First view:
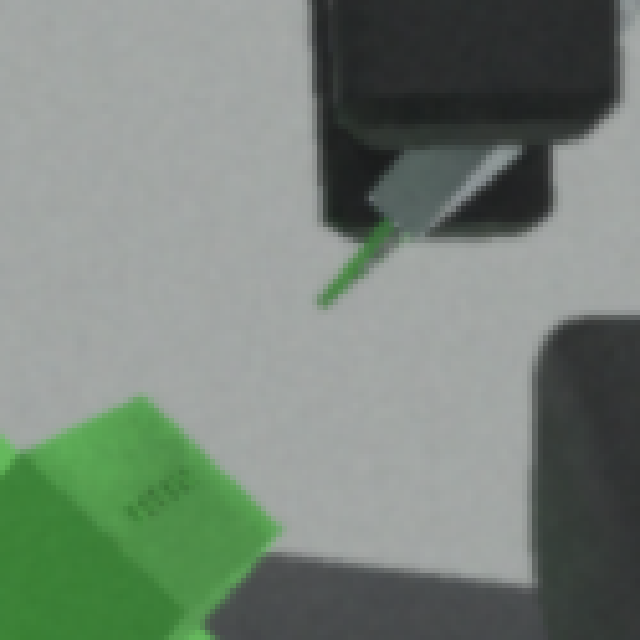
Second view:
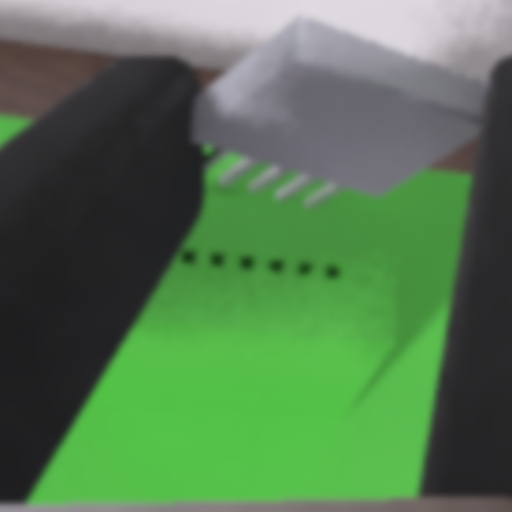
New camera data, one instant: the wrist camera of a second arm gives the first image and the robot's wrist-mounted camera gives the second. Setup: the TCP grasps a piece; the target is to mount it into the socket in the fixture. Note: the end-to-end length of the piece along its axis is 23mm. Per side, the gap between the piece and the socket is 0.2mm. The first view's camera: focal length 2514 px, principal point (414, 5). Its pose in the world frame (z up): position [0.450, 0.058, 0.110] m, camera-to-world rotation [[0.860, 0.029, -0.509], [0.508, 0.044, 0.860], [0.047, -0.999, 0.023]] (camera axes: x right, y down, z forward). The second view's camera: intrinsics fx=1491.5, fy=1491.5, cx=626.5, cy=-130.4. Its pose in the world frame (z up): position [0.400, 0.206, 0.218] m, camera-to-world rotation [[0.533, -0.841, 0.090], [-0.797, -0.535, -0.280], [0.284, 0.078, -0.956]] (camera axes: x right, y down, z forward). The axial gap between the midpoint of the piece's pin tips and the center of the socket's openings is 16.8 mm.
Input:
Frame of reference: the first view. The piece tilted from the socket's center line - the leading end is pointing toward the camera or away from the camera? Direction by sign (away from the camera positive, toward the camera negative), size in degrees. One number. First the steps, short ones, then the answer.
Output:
If it were straight, the piece would be seen about 80° from end-on
It's seen about 60° from end-on
Its back end leans 80 - 60 = 20° toward the camera, so its leading end points away from the camera
So: 20
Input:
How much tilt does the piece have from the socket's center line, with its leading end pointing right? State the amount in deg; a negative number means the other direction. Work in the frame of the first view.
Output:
1
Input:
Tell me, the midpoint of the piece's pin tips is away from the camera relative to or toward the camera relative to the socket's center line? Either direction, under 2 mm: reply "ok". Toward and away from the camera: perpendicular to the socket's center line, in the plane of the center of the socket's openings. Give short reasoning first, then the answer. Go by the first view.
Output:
The first view: leading end at (367, 266), socket at (163, 493)
The second view: leading end at (238, 184), socket at (261, 263)
Let g be the gap along the axis, d the offset away from the first view's camera, and s the offset to the right in the first view
s ≈ 0.0 mm
In the first view it looks 17.4 mm out along the axis: 0.96 g + 0.28 d = 17.4
In the second view it looks -4.2 mm across the axis (right is positive): -0.93 d - 0.36 s = -4.2
Solving: g = 16.8 mm, d = 4.5 mm
So: away
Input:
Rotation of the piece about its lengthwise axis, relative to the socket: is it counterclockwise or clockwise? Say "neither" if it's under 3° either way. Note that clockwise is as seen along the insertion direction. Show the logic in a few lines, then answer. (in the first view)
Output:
Across its leading end, its midline runs from (362, 261) to (371, 270)
Matched to the socket, that would run from (362, 261) to (371, 270)
So it's rolled about 0°
So: neither
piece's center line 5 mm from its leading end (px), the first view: (416, 208)
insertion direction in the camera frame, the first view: [-0.66, 0.75, 0.08]
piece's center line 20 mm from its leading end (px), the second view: (377, 87)
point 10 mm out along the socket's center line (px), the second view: (281, 220)
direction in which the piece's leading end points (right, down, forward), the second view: [-0.65, 0.47, 0.59]
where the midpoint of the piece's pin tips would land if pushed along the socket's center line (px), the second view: (209, 261)
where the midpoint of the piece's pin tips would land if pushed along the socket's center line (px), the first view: (179, 477)
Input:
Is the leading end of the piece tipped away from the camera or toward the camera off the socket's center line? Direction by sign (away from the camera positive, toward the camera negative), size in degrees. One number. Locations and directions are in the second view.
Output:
-6
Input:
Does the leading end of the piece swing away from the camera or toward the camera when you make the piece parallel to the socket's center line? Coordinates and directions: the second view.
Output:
away
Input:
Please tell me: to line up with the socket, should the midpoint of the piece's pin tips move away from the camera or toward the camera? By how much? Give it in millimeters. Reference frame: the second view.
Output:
away, 1.4 mm
